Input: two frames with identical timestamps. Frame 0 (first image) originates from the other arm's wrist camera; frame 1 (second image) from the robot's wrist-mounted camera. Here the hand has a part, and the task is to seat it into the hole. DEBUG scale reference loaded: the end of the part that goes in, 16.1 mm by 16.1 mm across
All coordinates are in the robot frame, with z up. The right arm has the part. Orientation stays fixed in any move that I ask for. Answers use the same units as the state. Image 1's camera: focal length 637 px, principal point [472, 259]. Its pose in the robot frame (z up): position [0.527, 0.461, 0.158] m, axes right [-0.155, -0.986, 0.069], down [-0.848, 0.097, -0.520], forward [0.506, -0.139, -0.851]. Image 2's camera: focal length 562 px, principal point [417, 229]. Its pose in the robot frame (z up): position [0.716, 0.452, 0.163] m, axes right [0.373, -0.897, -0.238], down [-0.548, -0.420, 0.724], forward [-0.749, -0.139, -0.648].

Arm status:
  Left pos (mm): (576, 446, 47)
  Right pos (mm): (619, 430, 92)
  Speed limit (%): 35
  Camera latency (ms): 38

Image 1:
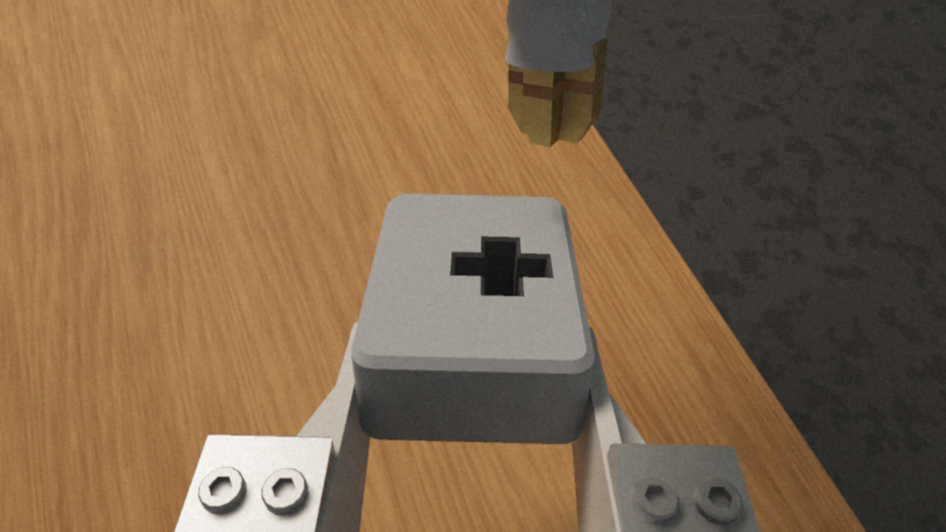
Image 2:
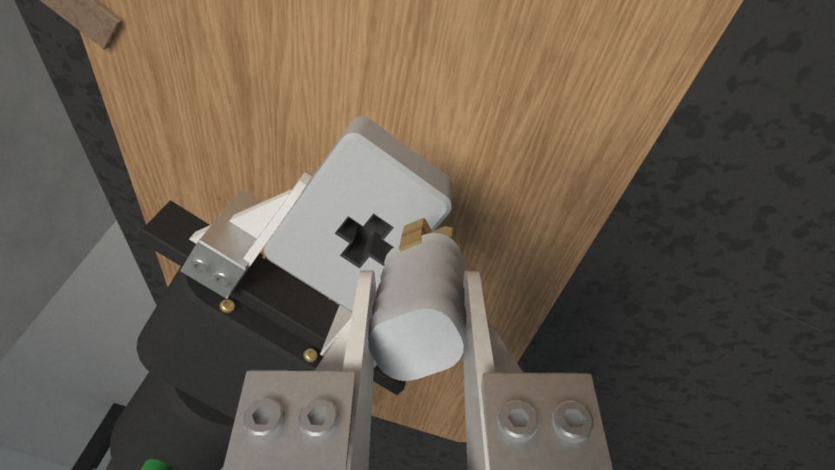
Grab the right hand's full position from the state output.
(619, 430, 92)
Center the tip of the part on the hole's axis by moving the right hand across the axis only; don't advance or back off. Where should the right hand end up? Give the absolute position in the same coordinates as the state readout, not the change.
(603, 443, 99)
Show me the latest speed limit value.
35%
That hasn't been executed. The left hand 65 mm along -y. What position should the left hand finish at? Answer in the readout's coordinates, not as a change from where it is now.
(576, 381, 47)
